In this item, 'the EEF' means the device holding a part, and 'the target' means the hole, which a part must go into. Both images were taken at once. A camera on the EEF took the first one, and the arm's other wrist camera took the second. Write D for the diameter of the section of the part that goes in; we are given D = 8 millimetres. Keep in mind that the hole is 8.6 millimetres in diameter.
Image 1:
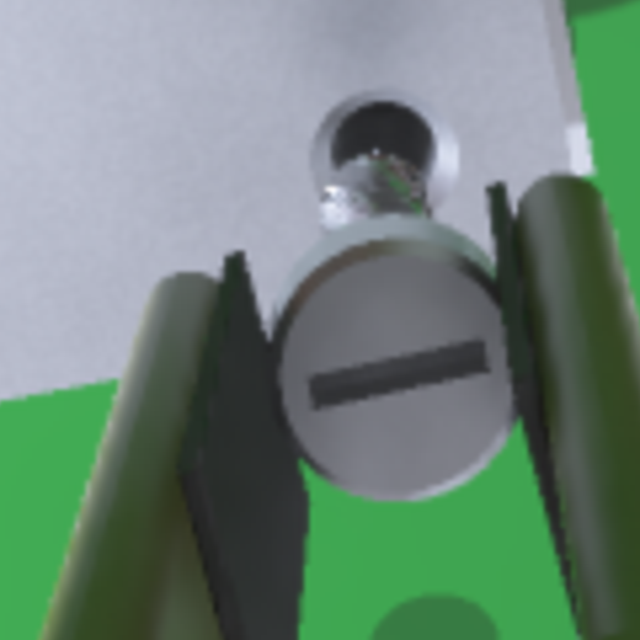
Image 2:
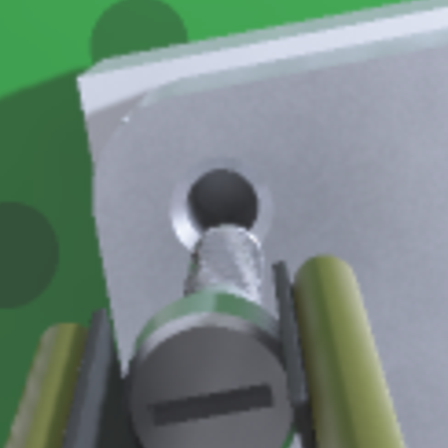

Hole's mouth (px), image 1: (384, 160)
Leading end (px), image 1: (375, 205)
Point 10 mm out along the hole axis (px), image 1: (386, 211)
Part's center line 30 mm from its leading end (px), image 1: (393, 339)
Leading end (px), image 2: (227, 260)
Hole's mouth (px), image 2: (221, 208)
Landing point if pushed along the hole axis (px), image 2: (229, 234)
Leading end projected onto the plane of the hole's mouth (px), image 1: (372, 125)
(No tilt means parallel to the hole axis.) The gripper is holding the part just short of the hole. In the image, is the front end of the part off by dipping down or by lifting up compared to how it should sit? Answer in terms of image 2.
up
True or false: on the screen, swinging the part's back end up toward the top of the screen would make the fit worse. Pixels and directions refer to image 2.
False
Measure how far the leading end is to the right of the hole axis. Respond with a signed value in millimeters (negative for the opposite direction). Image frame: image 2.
+0.9
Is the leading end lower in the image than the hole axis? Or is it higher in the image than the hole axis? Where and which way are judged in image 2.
Lower
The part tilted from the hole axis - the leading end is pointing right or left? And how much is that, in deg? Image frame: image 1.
Left, 2°
